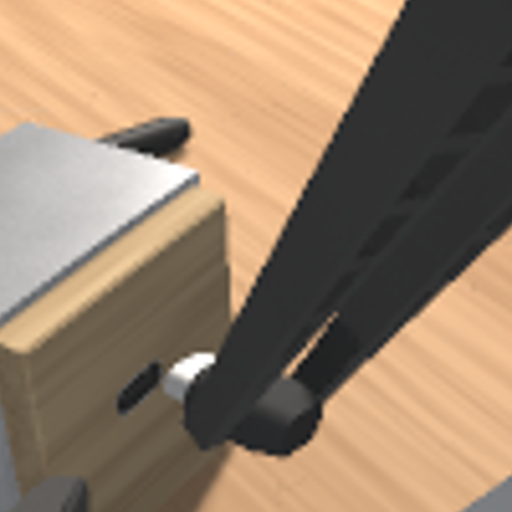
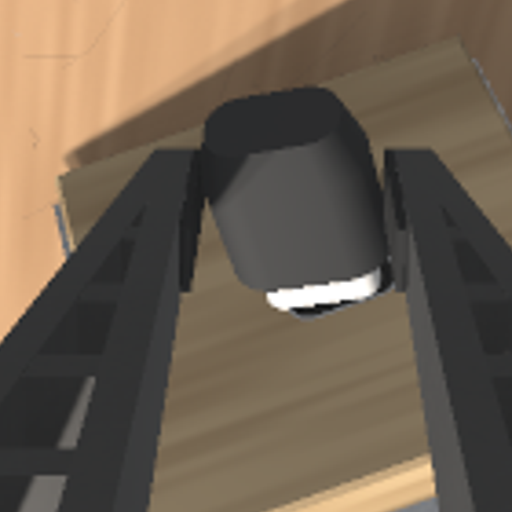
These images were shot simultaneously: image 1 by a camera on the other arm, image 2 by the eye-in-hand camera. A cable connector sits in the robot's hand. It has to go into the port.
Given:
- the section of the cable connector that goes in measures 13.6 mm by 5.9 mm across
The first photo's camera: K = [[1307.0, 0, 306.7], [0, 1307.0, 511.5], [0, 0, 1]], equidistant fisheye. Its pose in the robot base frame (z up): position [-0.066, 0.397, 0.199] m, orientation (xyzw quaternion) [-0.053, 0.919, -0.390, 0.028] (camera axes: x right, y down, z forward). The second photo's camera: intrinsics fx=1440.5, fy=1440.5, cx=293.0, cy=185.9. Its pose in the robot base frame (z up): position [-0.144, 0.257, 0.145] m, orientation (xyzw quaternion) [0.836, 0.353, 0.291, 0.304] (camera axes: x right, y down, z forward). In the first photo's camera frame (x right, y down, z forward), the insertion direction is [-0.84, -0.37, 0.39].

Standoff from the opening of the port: 9.9 mm
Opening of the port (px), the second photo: (341,285)
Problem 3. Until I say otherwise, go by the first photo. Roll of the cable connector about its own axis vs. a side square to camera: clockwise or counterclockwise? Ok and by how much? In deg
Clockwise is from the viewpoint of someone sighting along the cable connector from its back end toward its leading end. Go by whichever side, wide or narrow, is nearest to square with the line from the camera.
Can't tell exactly from this view: somewhere between 28° counterclockwise and 62° counterclockwise. A closer look or another angle would help.
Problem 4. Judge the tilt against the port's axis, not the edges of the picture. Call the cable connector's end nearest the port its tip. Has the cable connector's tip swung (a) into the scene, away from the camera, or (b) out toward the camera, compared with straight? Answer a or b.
b
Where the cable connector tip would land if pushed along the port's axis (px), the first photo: (144,356)
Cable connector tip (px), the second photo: (324,284)
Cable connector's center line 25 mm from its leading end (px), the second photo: (276,135)
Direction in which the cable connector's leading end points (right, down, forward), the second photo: [0.22, 0.68, 0.70]
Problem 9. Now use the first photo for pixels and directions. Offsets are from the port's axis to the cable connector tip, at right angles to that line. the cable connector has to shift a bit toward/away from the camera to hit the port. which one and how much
away, 2.9 mm
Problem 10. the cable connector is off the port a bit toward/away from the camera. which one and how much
toward, 2.9 mm
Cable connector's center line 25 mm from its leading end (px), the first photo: (292,425)
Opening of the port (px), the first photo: (139,387)
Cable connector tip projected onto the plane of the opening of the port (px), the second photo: (338,330)
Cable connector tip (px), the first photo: (184,372)
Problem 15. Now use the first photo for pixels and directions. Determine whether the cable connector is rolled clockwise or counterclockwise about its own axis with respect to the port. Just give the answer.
Clockwise
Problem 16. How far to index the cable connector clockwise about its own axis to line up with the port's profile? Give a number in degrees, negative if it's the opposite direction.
-15
